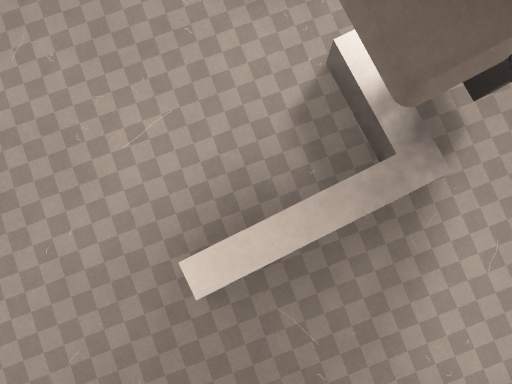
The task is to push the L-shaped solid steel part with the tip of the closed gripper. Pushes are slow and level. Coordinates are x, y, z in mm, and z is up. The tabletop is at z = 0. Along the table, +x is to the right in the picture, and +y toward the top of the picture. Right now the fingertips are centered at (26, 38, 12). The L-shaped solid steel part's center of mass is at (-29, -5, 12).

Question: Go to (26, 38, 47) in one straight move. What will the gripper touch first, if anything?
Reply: Nothing
